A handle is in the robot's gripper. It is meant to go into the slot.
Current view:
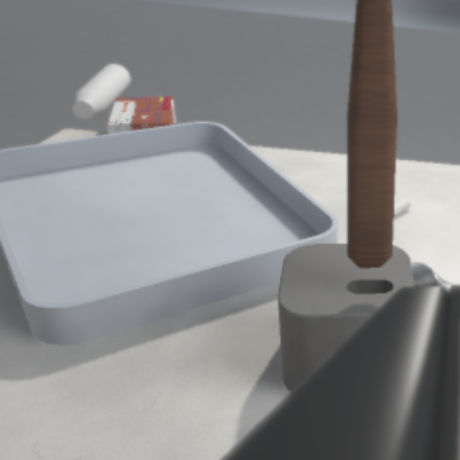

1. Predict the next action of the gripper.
Turn the handle 2° clockwise, as seen from its tail end. Shift the handle 0.9 mm to the far side. Then guide it straight in.
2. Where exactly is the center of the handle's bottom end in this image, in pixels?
(370,264)
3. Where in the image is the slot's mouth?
(370,286)
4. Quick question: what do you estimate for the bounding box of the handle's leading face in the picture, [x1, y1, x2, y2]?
[356, 260, 383, 268]
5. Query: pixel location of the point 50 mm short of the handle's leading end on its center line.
(372,130)
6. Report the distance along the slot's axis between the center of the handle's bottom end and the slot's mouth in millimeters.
10.0 mm
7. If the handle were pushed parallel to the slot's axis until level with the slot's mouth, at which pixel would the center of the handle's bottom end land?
(369,288)
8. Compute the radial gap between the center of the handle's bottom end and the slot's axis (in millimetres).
1.0 mm
